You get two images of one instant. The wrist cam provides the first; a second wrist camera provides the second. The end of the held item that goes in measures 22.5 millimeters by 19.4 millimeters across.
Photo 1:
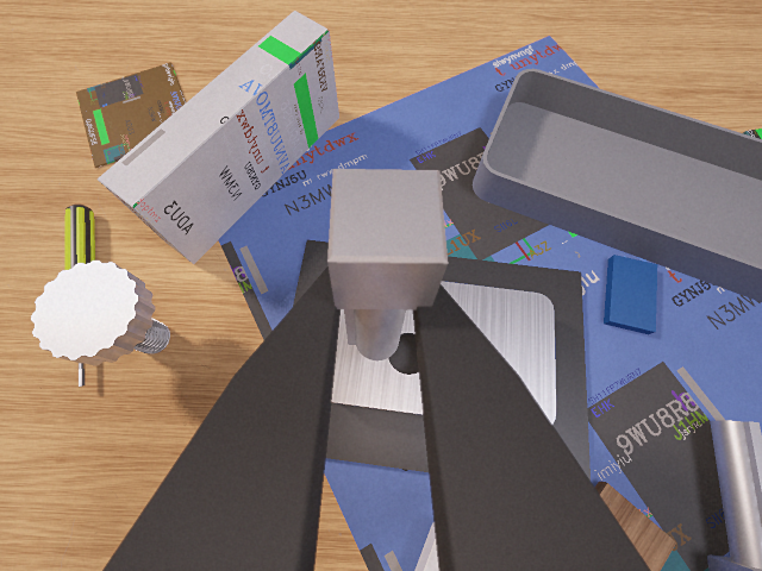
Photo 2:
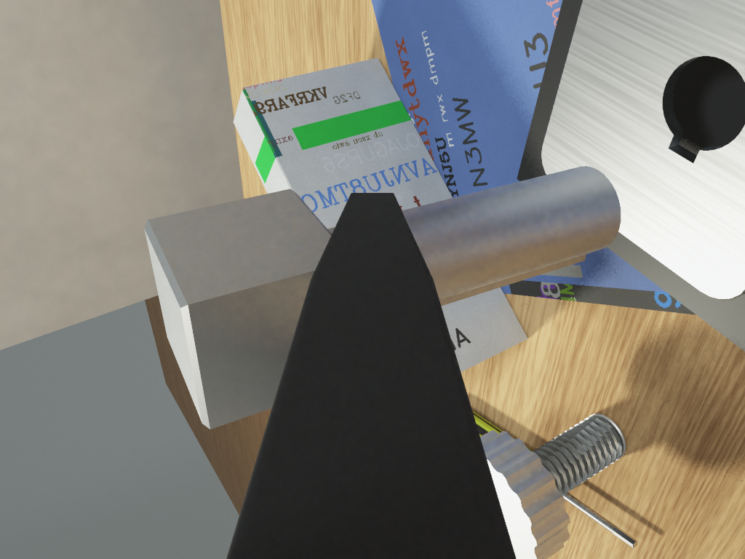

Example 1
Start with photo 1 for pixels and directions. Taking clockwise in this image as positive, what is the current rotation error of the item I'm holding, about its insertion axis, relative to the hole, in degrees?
-7°

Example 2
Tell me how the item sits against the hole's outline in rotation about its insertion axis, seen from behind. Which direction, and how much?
Counterclockwise, 7 degrees

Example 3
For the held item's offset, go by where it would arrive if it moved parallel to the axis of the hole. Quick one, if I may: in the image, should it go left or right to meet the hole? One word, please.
right

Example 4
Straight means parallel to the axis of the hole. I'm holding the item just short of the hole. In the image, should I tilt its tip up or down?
Up

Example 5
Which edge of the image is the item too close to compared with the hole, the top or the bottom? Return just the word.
bottom
